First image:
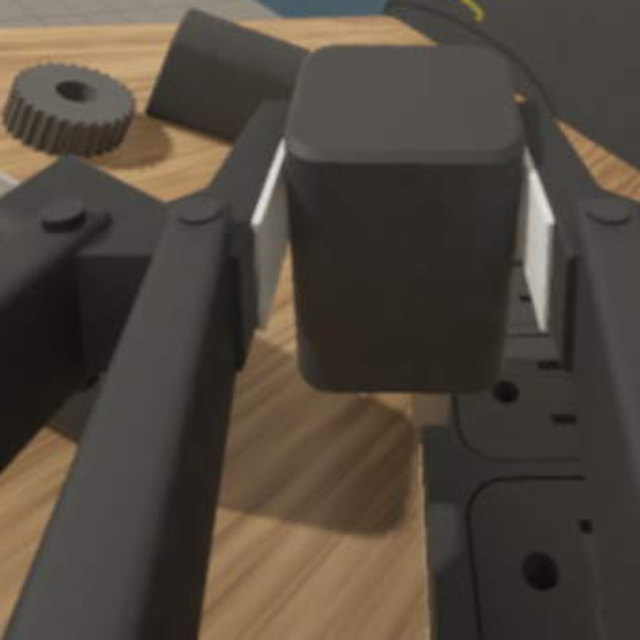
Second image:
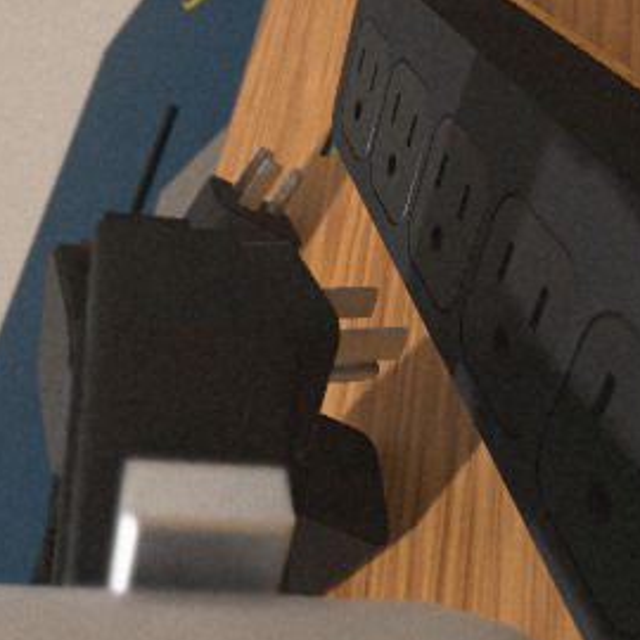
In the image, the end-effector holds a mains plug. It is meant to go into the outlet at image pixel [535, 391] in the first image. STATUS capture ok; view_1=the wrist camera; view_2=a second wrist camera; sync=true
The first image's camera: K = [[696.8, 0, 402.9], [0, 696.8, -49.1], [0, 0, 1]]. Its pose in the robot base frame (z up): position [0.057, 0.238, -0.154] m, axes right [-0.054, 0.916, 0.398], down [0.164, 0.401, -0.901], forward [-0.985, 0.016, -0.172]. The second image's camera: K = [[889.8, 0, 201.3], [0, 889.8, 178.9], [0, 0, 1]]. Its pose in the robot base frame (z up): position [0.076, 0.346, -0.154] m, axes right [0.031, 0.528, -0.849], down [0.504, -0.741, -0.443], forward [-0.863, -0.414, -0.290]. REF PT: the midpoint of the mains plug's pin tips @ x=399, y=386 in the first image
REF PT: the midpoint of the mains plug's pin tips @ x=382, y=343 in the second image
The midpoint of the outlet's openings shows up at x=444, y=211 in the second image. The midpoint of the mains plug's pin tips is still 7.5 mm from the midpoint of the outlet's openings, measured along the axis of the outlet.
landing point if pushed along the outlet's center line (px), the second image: x=419, y=346
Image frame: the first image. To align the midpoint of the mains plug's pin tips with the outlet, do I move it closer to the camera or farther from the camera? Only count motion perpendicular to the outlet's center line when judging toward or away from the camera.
farther
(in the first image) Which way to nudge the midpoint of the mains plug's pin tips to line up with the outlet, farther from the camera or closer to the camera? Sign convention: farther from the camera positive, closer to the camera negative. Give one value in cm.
+1.0
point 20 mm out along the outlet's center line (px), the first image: x=539, y=299
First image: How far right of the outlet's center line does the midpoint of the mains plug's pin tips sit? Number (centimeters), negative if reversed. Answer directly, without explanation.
-2.5
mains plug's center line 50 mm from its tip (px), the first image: x=403, y=162
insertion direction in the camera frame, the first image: [0.00, 0.98, 0.20]
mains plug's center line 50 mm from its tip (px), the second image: x=125, y=354
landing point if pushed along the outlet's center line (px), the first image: x=399, y=421
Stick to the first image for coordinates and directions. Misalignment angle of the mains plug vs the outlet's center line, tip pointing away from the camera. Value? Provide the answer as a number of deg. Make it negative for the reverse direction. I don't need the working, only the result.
+11
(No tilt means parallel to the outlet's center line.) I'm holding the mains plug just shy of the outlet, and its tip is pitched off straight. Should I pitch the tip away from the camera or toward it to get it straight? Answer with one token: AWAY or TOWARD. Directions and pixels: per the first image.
TOWARD
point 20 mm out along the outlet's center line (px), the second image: x=340, y=201
